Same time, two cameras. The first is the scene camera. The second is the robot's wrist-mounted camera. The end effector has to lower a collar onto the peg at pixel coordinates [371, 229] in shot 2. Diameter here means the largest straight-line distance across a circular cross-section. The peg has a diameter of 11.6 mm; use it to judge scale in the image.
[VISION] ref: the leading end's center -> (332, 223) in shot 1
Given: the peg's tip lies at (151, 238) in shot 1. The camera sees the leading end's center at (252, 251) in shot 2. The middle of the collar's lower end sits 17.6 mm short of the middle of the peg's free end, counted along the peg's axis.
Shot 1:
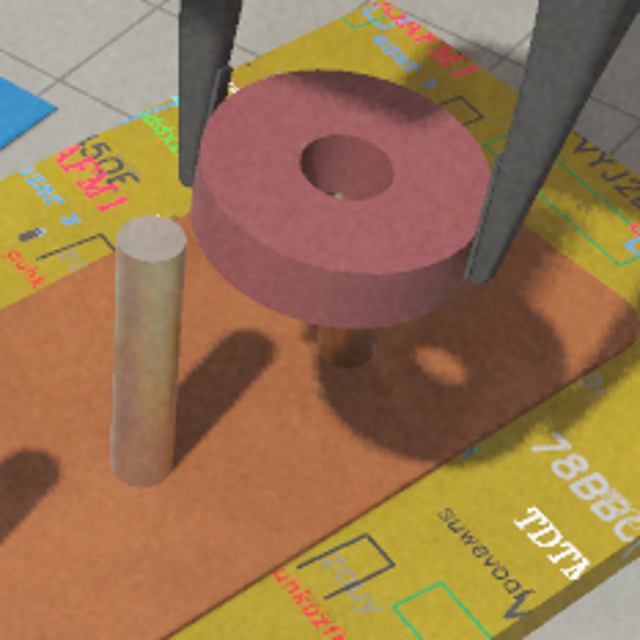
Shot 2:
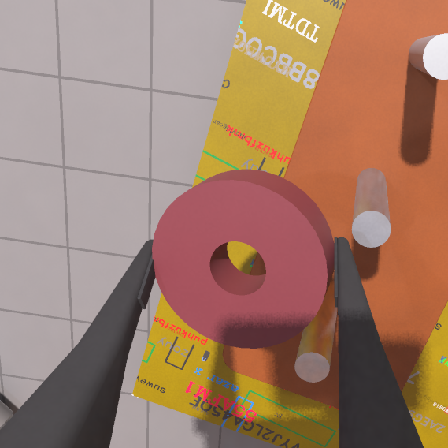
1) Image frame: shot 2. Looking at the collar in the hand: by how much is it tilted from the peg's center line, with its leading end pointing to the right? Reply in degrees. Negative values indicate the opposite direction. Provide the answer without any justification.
5

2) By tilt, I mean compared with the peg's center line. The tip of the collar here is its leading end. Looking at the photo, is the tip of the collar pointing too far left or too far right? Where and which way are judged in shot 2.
It's pointing too far right.

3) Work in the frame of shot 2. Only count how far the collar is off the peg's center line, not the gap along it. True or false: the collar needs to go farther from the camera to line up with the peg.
False

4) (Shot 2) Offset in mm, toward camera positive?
-9.4 mm

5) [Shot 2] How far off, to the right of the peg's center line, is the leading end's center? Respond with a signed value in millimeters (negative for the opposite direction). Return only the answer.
-30.2

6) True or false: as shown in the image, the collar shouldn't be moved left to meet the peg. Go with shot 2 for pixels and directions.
True
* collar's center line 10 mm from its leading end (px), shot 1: (344, 176)
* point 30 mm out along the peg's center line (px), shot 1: (158, 93)
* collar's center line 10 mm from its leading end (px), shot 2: (240, 265)
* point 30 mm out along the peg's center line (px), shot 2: (371, 271)
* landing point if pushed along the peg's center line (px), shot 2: (265, 228)
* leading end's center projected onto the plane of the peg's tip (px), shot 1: (321, 306)

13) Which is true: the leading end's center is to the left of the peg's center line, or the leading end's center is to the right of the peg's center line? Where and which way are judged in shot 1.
right

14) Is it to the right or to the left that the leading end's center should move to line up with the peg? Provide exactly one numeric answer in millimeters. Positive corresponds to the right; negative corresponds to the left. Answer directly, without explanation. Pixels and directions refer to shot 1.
-28.9
